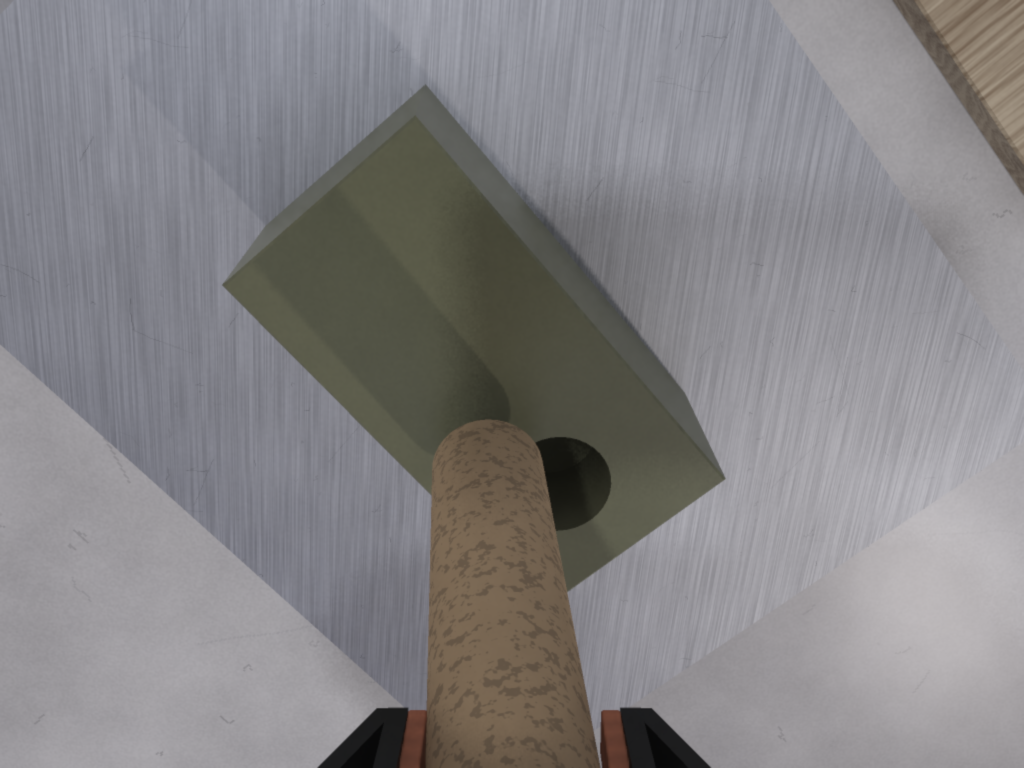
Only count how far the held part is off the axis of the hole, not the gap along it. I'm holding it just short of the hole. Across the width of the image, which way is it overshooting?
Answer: To the left.
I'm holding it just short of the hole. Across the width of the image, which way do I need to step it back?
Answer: To the right.
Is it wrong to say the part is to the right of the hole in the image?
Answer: Yes
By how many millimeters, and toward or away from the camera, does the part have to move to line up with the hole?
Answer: 8.2 mm away from the camera.
